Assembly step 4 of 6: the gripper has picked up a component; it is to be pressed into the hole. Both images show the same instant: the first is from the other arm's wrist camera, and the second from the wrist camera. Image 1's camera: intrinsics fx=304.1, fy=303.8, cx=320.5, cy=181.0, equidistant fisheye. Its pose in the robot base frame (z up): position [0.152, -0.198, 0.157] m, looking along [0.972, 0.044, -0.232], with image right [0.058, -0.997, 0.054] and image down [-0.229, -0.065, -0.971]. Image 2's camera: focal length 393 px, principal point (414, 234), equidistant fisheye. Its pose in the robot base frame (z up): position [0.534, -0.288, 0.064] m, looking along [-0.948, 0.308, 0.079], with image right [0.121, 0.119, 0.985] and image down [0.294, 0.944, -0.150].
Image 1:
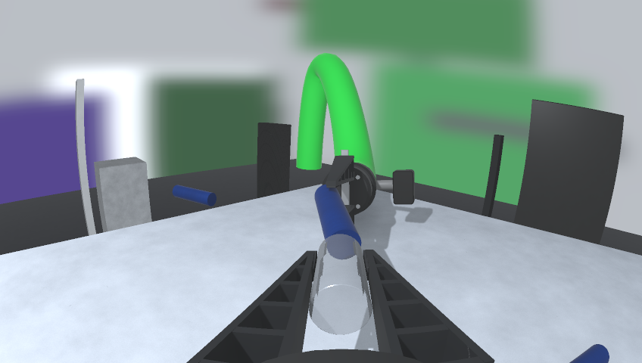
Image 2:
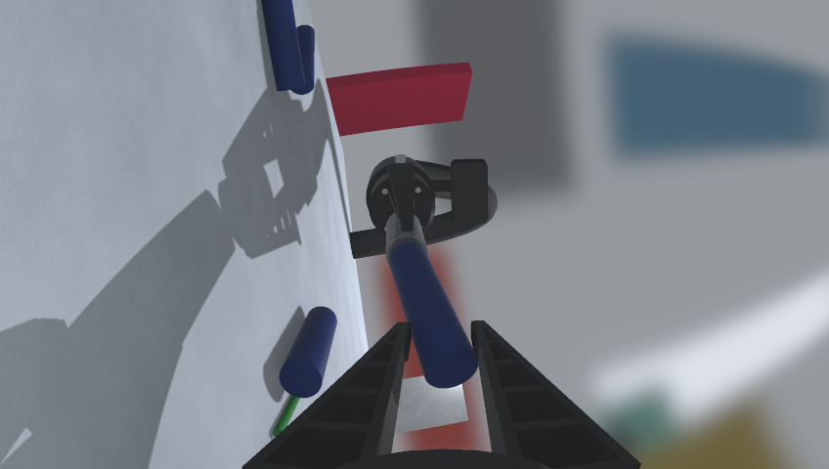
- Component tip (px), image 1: (344, 244)
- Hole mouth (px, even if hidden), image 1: (340, 254)
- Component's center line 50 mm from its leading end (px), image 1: (332, 213)
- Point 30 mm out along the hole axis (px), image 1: (339, 236)
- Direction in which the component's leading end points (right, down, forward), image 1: [0.11, 0.31, -0.95]
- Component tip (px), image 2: (407, 259)
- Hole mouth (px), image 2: (406, 254)
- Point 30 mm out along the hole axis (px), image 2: (409, 273)
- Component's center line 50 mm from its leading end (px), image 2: (428, 312)
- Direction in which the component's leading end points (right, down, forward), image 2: [-0.21, -0.44, 0.87]
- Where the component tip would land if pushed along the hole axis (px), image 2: (406, 250)
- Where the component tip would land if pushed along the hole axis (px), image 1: (344, 254)
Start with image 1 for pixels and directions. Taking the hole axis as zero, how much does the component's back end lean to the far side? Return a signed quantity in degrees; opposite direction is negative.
-8
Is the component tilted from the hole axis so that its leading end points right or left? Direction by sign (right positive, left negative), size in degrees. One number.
9
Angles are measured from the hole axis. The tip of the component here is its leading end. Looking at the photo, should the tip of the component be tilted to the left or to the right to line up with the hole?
To the left.
